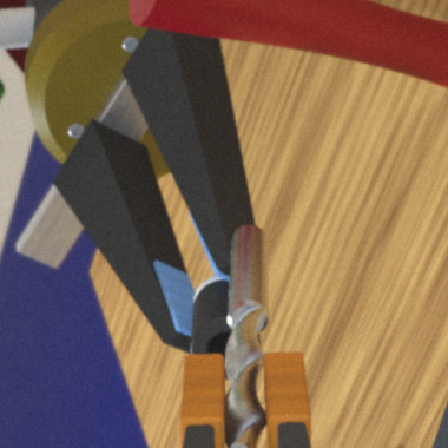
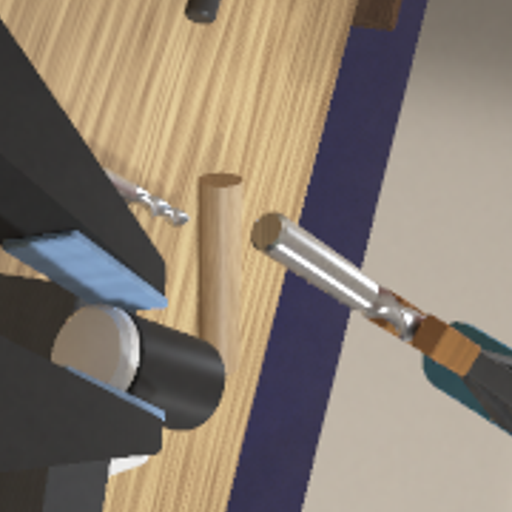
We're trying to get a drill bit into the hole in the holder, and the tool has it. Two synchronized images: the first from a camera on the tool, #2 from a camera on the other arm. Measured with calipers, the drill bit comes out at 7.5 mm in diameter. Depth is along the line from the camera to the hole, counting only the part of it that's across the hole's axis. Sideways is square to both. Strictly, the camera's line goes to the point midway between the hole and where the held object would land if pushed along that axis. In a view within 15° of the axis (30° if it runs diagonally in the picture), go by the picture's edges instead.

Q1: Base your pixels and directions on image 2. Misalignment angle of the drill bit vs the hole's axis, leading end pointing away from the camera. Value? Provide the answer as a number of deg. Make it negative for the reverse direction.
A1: +1
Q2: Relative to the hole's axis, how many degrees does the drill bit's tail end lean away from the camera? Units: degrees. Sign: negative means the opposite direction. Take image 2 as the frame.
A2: -1
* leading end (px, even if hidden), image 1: (249, 239)
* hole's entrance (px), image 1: (225, 349)
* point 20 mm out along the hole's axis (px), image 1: (225, 393)
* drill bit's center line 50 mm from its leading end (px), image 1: (247, 357)
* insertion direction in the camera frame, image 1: [-0.03, -0.39, 0.92]
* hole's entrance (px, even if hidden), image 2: (187, 384)
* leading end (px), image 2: (266, 229)
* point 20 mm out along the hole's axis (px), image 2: (252, 404)
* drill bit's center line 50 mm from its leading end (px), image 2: (391, 314)
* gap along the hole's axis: 5.8 mm
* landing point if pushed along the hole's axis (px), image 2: (247, 219)
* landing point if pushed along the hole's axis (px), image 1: (249, 229)
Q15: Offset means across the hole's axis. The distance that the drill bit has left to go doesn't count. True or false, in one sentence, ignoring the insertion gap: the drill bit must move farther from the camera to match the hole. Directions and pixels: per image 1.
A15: True, it must move farther from the camera.
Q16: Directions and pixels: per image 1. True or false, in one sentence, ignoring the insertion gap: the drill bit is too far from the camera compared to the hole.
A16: False, it is not too far from the camera.
